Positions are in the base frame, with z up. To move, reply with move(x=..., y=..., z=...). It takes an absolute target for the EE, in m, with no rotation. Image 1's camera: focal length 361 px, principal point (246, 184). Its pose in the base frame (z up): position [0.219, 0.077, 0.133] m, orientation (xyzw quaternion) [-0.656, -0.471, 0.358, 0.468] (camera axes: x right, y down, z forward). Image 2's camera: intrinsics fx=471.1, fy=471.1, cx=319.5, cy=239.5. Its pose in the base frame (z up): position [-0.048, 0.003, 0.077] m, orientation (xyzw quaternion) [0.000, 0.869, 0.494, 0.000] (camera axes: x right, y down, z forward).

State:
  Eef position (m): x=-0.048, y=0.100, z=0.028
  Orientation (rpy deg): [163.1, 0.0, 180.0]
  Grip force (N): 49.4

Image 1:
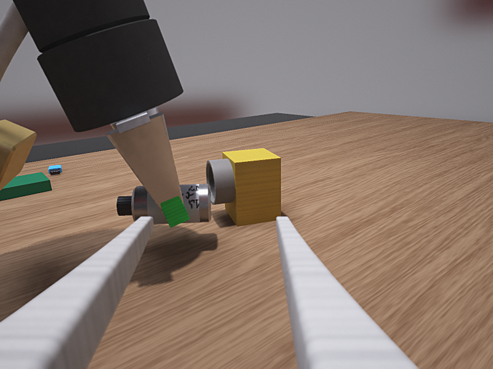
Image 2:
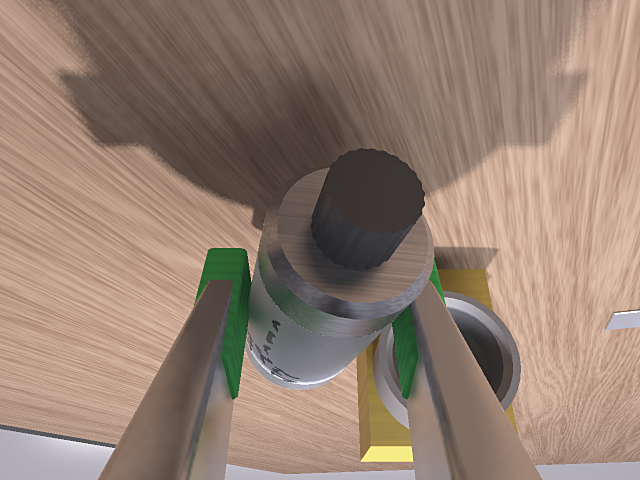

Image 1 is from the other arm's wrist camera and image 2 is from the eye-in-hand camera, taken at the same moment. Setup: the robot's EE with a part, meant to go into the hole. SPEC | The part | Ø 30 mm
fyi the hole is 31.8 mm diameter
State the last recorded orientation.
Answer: [163.1, 0.0, 180.0]
